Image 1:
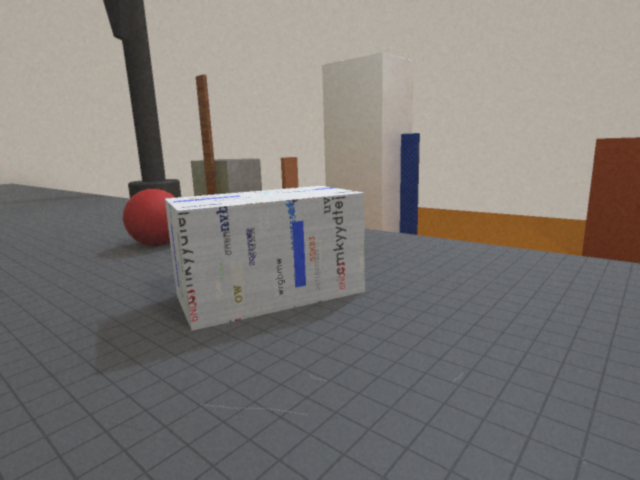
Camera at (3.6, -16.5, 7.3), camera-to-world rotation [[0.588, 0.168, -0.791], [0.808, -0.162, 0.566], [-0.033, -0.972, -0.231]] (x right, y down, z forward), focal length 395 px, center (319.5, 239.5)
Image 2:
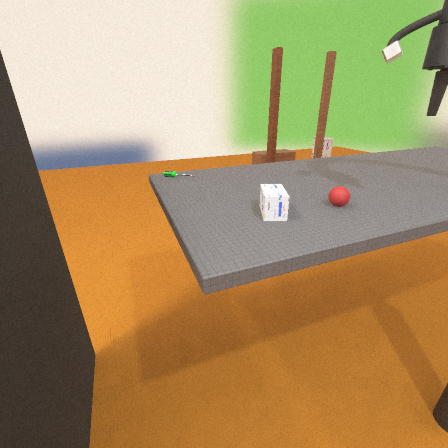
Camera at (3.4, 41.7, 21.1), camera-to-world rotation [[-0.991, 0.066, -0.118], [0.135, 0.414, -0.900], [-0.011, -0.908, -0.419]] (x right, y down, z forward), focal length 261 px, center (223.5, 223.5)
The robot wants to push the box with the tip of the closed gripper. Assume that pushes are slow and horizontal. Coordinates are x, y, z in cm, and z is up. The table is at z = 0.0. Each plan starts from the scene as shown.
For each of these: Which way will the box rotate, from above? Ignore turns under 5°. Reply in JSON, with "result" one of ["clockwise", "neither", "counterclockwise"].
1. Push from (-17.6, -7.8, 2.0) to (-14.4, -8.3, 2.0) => {"result": "counterclockwise"}
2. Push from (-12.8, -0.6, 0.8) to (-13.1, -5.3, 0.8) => {"result": "neither"}
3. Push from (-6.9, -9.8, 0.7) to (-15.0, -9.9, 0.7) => {"result": "clockwise"}
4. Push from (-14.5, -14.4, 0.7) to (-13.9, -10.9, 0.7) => {"result": "neither"}
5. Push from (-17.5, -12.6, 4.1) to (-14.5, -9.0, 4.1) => {"result": "neither"}
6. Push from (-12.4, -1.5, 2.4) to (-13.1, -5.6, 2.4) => {"result": "neither"}
